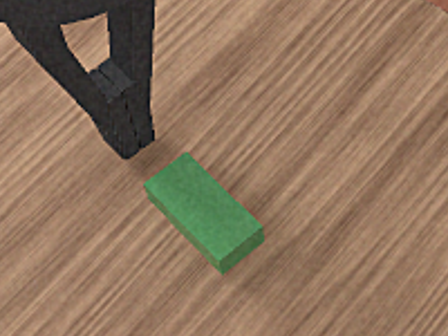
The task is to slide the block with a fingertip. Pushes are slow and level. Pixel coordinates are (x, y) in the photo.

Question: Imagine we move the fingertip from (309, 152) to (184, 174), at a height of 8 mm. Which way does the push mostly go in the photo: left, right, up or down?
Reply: left

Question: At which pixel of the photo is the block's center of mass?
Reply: (204, 212)

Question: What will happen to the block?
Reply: It slides, and turns counterclockwise by about 30° (seen from above).
